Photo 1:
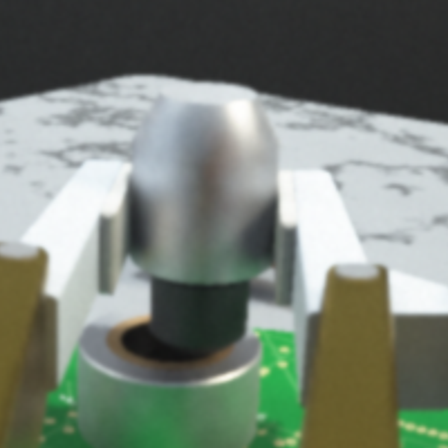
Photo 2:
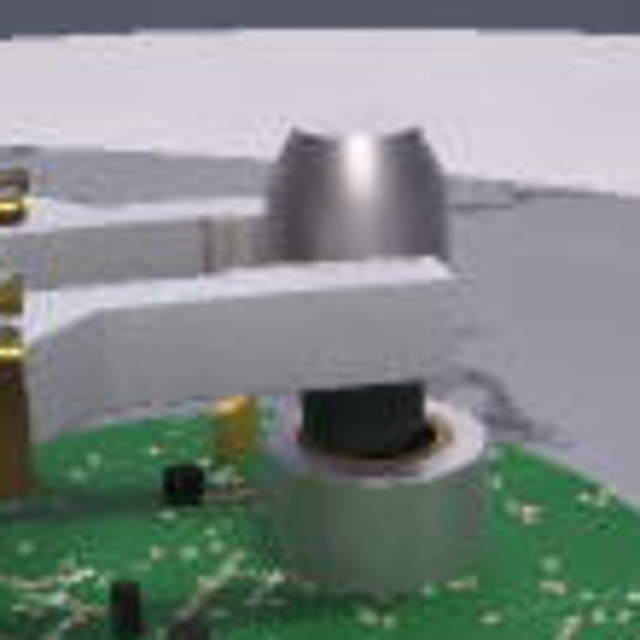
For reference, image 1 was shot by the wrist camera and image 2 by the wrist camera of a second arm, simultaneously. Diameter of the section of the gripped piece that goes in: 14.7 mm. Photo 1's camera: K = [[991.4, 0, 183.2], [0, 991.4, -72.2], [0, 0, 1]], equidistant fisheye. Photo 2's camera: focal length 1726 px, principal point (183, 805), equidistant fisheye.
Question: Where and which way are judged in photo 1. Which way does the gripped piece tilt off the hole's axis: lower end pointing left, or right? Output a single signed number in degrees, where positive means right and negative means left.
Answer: 0
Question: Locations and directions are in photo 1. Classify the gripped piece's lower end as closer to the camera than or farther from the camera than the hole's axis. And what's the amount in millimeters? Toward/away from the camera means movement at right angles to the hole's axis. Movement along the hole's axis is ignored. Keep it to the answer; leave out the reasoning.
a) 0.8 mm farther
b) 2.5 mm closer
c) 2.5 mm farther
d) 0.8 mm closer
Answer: b
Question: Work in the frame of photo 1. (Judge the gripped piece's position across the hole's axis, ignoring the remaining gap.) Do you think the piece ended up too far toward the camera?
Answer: Yes
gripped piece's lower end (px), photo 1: (197, 339)
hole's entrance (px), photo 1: (170, 340)
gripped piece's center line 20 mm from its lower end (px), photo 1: (203, 217)
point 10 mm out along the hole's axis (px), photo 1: (172, 282)
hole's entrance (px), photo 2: (375, 434)
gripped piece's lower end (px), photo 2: (362, 437)
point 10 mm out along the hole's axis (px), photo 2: (374, 358)
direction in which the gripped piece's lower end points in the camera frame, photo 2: [0.06, 0.82, 0.57]
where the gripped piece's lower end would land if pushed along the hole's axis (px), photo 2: (363, 449)
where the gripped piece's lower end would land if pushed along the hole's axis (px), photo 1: (197, 348)
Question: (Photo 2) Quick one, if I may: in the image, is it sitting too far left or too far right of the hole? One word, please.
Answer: left
